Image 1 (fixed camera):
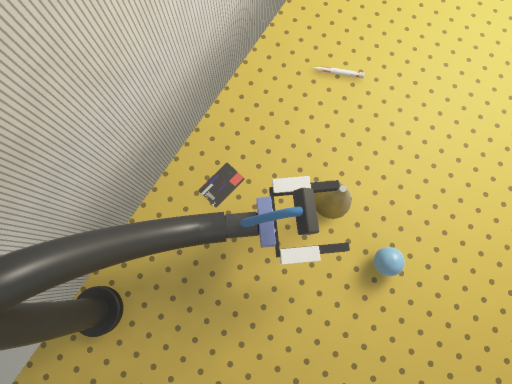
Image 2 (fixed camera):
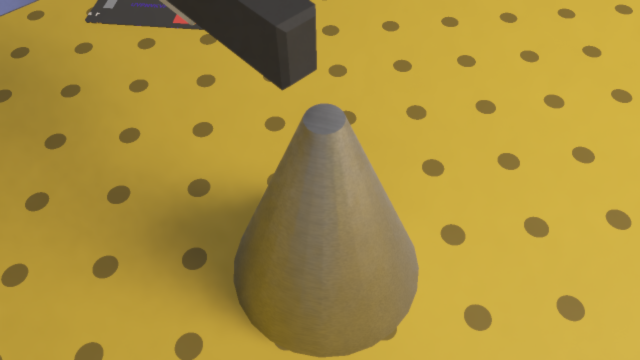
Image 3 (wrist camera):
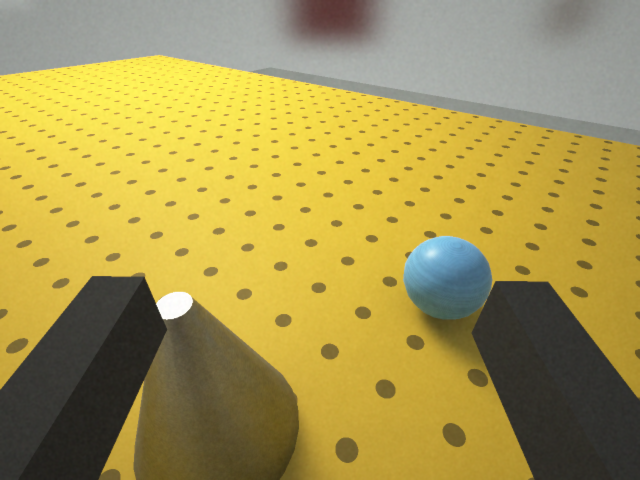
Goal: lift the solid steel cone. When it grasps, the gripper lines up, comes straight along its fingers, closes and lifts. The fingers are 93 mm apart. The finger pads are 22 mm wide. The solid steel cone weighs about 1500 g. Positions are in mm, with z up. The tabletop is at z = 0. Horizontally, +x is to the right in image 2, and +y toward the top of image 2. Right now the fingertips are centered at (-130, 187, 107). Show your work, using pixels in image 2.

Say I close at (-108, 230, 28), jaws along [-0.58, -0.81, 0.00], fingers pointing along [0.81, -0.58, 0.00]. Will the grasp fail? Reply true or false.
Open fingertips: (188, 280) and (332, 128)
Their height above the table: 28 mm
Way in: clear.
The fingers overlap it by 5 mm from their tips.
They meet a corner or a slope.
That's too steep for friction to hold.
Answer: true
